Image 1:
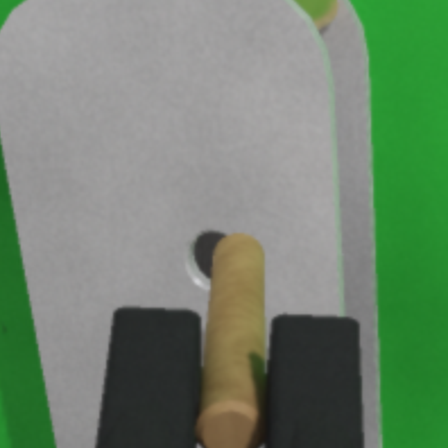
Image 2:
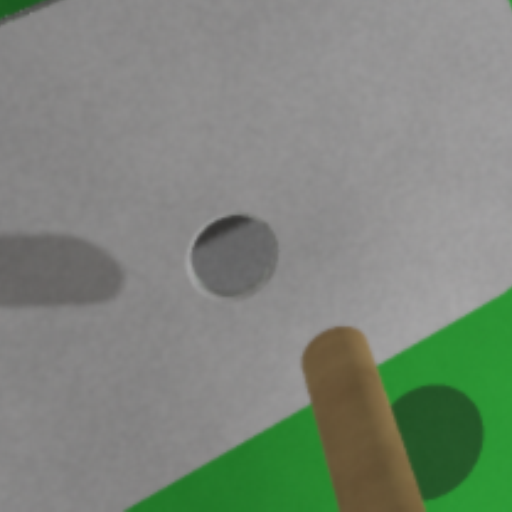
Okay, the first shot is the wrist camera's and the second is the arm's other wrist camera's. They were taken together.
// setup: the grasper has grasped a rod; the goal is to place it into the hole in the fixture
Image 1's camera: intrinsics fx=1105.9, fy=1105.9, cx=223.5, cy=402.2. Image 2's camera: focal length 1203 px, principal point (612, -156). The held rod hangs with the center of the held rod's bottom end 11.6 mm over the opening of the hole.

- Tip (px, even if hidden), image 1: (239, 255)
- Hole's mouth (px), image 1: (214, 261)
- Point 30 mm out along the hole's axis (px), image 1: (106, 357)
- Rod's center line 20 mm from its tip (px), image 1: (235, 331)
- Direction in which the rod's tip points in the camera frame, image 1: [0.03, -0.48, 0.87]
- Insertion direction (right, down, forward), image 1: [0.37, -0.44, 0.82]
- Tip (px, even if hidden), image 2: (334, 350)
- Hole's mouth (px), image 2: (232, 257)
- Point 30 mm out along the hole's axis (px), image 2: (249, 378)
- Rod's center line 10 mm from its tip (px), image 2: (358, 433)
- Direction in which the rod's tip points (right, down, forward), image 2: [-0.40, -0.29, 0.87]
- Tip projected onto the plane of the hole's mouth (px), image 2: (319, 307)
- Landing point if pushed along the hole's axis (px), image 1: (273, 224)

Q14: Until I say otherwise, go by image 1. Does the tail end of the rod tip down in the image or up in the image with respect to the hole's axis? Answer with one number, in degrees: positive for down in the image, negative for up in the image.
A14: 1

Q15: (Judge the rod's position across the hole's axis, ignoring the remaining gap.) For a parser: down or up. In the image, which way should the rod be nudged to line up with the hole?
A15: down

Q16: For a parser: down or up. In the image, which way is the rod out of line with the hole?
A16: up

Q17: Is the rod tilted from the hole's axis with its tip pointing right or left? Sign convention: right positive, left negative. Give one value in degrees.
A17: -20

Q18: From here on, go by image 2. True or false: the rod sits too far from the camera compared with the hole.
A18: True

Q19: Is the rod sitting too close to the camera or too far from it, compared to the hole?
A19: Too far

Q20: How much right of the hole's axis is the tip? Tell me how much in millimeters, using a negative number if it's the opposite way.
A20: 6.5

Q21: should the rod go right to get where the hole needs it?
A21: no
